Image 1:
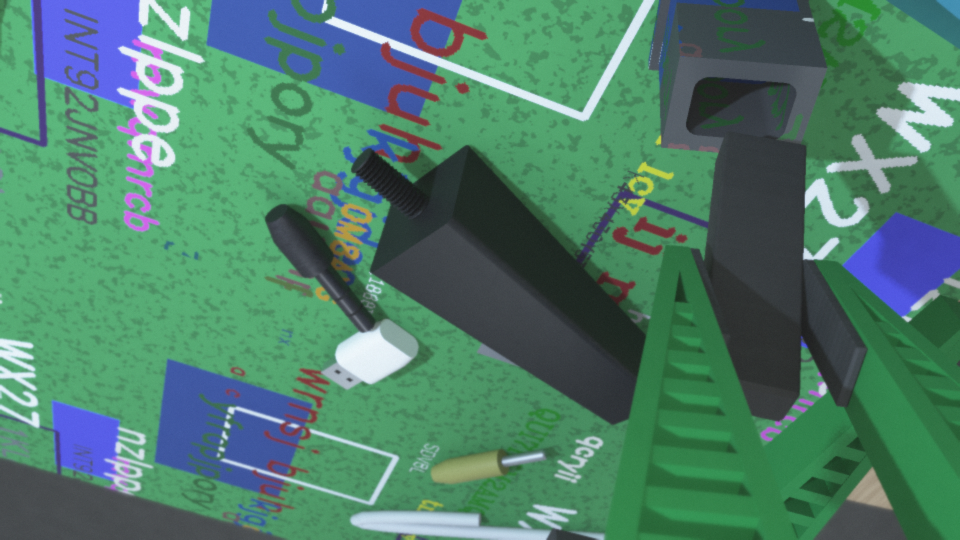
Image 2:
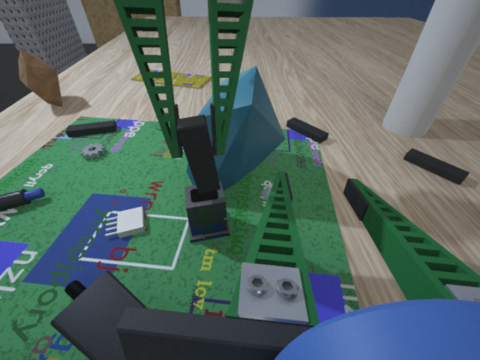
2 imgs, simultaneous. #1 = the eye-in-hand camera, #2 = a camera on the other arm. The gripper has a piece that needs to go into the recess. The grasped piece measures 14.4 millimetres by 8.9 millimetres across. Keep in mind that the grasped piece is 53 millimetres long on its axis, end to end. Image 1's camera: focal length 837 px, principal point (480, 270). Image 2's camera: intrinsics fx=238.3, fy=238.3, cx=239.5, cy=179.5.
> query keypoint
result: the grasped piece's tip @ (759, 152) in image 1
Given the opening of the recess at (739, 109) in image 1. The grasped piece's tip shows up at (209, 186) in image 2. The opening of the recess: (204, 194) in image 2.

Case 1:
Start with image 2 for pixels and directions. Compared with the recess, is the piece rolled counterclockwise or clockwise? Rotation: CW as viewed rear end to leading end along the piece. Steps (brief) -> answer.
Across its leading end, its midline runs from (199, 188) to (218, 184)
Matched to the recess, that would run from (199, 189) to (218, 184)
So it's rolled about 2° clockwise
Final answer: Clockwise
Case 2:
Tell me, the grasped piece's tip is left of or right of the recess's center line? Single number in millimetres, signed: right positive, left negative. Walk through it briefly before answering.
Leading end at (209, 186), recess at (204, 194)
Gap along the axis ≈ 8.9 mm
Pushed straight in, it lands at (210, 196)
Its miss has a component of 5.5 px right
Scale that way ≈ 1.48 px/mm
Offset = 5.5 / 1.48 = 3.7 mm
Final answer: 3.7
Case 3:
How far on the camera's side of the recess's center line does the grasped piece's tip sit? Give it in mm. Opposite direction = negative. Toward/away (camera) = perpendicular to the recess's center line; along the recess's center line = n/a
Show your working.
Image 2: leading end at (209, 186), recess at (204, 194)
Image 1: leading end at (759, 152), recess at (739, 109)
Let g be the gap along the axis, d the offset away from image 2's camera, and s the offset to the right in image 2
s ≈ 3.7 mm
In image 2 it looks 4.3 mm out along the axis: 0.71 g + 0.7 d - 0.01 s = 4.3
In image 1 it looks 8.3 mm out along the axis: 0.57 g - 0.76 d + 0.3 s = 8.3
Solving: g = 8.9 mm, d = -2.8 mm
Final answer: 2.8
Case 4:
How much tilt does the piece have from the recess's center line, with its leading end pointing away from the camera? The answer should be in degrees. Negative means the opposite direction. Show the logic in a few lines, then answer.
If it were straight, the piece would be seen about 47° from end-on
It's seen about 39° from end-on
Its rear end leans 47 - 39 = 8° toward the camera, so its leading end points away from the camera
Final answer: 8
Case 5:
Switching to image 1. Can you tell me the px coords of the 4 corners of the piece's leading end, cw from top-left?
(729, 131), (802, 144), (789, 172), (719, 159)
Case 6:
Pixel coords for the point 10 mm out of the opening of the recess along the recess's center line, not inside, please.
(744, 141)
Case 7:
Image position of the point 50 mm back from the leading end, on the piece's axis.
(743, 384)
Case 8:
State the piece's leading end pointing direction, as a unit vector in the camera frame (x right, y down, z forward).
[0.24, -0.78, 0.57]
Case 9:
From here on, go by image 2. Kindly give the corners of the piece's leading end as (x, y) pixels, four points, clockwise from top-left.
(198, 184), (218, 180), (219, 189), (199, 193)
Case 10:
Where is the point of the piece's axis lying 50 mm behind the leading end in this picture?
(192, 125)
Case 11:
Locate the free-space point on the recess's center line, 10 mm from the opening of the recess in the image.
(203, 183)
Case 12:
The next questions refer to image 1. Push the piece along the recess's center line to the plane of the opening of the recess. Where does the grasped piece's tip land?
(755, 124)
